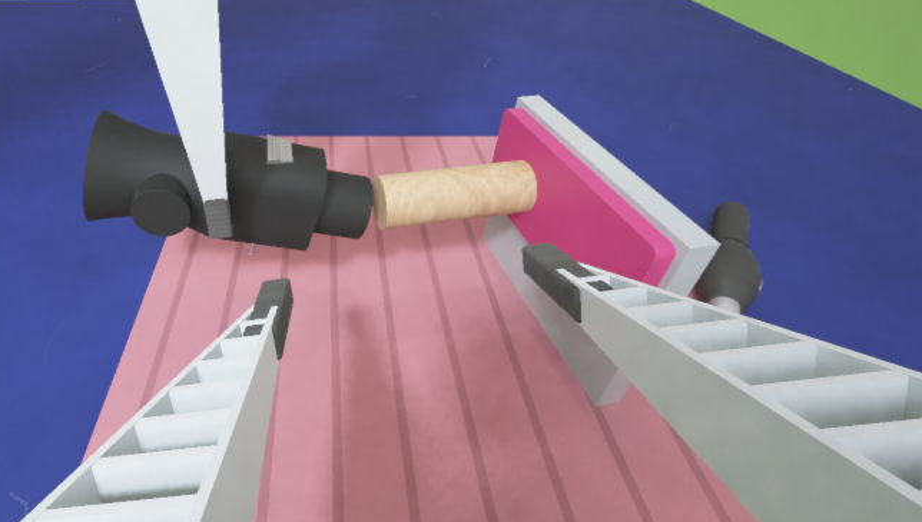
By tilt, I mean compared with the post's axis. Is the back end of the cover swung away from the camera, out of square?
No
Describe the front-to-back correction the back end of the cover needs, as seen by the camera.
Leaning away from the camera
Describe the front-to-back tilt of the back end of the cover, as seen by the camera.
Leaning toward the camera
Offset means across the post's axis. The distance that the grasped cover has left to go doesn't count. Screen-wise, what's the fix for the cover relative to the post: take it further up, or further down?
Take it further up on the screen.
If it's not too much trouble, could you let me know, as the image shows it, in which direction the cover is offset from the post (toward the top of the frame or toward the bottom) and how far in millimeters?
Toward the bottom of the frame, 1.2 mm
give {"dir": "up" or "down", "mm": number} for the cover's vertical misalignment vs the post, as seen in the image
{"dir": "down", "mm": 1.2}
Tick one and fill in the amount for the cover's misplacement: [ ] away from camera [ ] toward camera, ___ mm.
Away from camera, 8.0 mm
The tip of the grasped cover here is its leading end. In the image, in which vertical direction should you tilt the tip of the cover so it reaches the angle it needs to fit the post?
Up
